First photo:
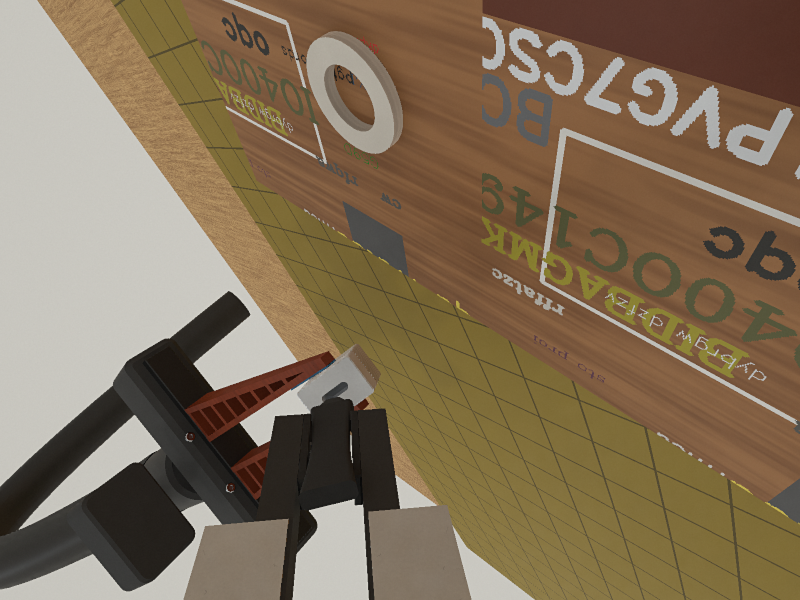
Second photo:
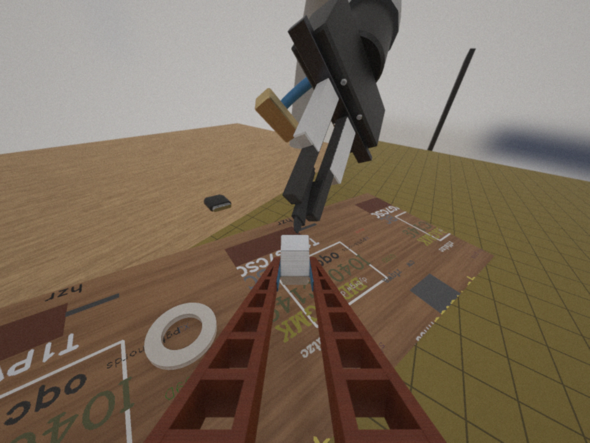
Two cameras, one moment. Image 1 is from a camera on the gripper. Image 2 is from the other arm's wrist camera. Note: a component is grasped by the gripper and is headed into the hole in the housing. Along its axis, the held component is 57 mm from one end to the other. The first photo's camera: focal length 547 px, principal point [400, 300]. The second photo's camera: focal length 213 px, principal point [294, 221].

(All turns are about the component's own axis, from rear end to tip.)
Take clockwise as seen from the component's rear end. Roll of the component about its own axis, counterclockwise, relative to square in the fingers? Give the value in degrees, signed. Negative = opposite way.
10.1
